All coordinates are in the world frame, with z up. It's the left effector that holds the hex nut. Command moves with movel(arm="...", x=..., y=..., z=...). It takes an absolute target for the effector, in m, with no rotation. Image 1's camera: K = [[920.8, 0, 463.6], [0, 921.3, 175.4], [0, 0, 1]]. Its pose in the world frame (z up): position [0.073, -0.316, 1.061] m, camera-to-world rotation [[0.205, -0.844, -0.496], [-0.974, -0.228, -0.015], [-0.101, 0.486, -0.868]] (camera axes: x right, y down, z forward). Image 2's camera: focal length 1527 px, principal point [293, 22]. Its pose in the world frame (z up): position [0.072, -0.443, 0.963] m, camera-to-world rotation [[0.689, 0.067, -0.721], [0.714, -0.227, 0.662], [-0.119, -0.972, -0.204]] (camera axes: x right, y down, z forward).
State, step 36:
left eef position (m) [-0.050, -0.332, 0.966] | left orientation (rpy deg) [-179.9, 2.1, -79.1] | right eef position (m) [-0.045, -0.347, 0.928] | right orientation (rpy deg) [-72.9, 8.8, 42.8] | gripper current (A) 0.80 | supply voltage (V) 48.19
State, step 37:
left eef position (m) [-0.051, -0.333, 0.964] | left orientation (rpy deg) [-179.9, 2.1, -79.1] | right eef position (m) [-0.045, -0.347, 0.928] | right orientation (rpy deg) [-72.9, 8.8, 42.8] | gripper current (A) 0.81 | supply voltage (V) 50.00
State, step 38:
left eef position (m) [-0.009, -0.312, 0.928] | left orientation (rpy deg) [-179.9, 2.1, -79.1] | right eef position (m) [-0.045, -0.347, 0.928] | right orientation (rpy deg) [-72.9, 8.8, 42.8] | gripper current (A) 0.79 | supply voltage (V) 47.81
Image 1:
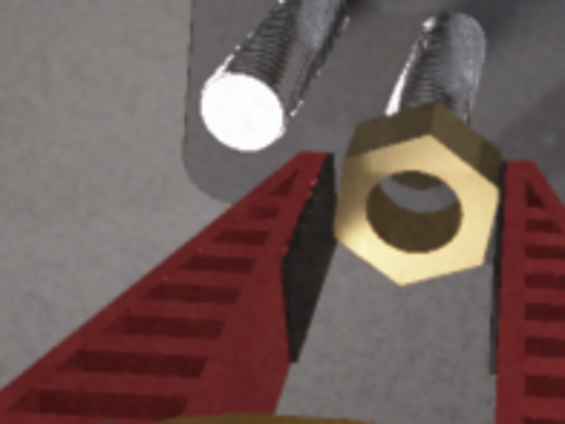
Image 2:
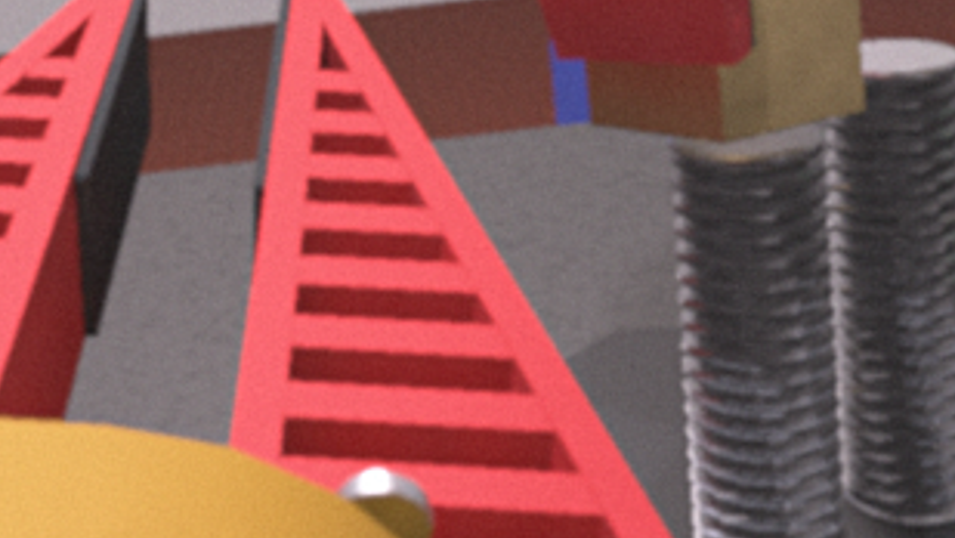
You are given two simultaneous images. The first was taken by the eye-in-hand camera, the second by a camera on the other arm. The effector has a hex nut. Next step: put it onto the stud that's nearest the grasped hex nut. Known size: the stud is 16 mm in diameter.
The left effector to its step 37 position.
movel(arm="left", x=-0.051, y=-0.333, z=0.964)
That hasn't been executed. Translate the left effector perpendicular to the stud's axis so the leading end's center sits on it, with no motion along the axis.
movel(arm="left", x=-0.008, y=-0.310, z=0.928)
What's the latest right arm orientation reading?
[-72.9, 8.8, 42.8]
